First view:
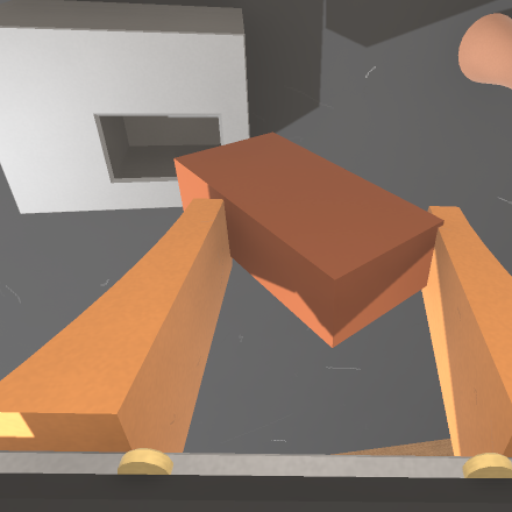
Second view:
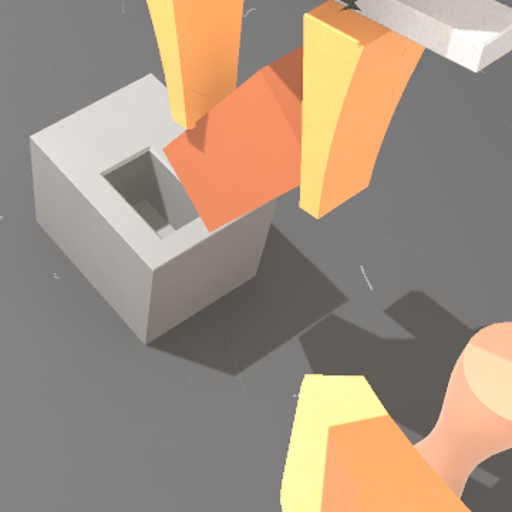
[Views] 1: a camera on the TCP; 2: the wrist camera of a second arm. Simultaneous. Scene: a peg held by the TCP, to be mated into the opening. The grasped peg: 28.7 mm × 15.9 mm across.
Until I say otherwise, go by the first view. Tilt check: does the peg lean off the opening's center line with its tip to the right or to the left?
Left

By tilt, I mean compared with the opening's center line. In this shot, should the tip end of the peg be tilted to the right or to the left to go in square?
It should be tilted to the right.
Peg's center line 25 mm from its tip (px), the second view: (245, 153)
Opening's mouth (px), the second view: (156, 191)

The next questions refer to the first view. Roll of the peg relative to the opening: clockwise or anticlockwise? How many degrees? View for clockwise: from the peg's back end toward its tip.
1.4 deg anticlockwise
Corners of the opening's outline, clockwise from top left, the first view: (98, 117), (218, 116), (223, 176), (113, 180)
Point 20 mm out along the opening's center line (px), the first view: (155, 179)
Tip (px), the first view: (230, 172)
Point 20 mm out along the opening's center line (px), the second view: (160, 148)
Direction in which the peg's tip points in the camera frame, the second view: [-0.35, 0.03, 0.94]
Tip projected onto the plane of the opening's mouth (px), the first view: (230, 140)
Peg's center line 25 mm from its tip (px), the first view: (285, 209)
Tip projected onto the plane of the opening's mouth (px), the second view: (197, 225)
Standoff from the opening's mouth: 21.6 mm
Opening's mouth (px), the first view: (165, 148)
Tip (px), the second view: (205, 179)

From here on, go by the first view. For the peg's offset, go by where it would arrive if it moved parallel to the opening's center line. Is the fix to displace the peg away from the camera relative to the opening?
Yes

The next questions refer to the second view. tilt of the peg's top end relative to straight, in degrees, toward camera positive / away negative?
+21.7°

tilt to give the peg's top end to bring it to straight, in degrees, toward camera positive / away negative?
-21.7°

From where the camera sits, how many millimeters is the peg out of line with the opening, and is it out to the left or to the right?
15.3 mm, to the right
